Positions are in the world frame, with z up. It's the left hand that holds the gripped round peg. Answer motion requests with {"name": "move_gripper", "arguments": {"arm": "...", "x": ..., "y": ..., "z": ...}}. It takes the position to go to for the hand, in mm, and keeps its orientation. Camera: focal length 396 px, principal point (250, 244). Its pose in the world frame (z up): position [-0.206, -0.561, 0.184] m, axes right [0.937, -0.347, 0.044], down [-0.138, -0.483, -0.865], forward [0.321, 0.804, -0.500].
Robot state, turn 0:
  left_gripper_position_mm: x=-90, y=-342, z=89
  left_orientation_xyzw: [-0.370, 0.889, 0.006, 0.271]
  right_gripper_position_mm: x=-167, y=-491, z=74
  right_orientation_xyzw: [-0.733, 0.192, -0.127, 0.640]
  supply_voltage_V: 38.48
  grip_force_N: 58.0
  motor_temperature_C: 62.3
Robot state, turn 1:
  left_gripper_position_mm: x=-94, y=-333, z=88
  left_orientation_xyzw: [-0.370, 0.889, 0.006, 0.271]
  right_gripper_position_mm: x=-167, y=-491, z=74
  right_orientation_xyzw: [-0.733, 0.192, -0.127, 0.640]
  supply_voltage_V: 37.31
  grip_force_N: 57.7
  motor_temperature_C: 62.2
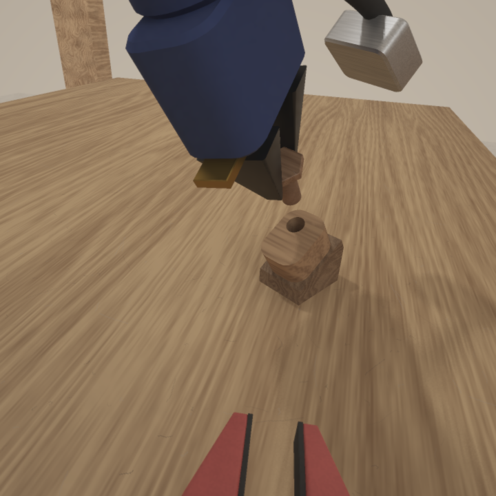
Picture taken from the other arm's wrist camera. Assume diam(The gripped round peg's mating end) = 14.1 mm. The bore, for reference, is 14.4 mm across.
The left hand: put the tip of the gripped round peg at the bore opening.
{"name": "move_gripper", "arguments": {"arm": "left", "x": -89, "y": -334, "z": 67}}
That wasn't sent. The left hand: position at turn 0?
x=-90, y=-342, z=89
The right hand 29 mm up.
{"name": "move_gripper", "arguments": {"arm": "right", "x": -167, "y": -491, "z": 103}}
